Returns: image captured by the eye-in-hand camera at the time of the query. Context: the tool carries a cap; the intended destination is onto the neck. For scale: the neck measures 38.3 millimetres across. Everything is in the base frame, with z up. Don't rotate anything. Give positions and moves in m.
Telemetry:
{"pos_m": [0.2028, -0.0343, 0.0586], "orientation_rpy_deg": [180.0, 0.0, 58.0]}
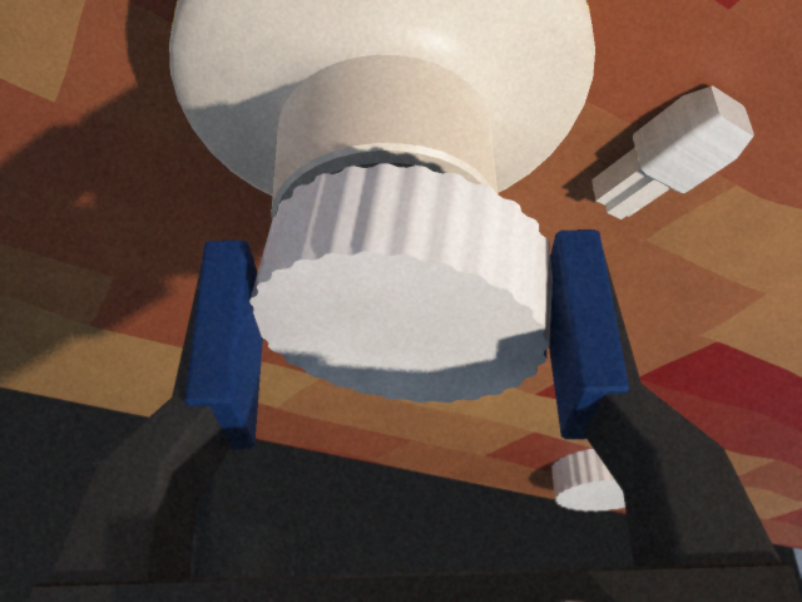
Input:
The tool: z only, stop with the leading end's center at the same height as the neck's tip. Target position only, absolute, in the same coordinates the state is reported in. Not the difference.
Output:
[0.2028, -0.0343, 0.0515]
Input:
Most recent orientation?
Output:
[180.0, 0.0, 58.0]
